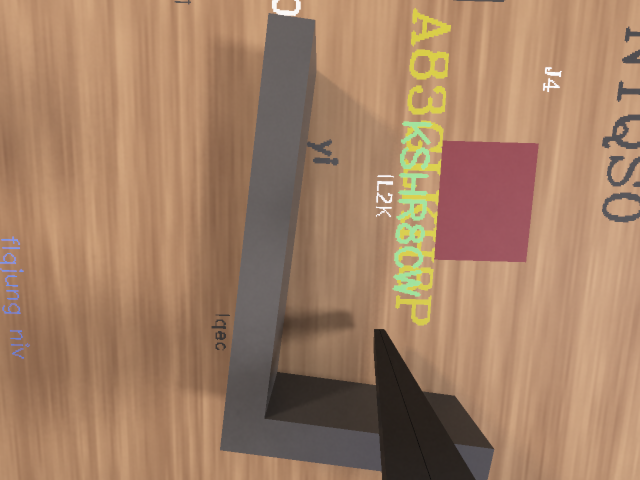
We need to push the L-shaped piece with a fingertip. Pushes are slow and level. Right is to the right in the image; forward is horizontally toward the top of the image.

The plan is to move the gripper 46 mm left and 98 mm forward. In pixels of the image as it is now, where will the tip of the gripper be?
[270, 104]

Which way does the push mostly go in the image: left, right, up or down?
up

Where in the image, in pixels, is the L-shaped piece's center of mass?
[308, 312]

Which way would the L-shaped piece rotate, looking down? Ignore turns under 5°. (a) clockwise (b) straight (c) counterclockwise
c

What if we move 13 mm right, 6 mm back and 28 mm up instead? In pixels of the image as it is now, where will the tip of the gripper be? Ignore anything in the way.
[434, 390]
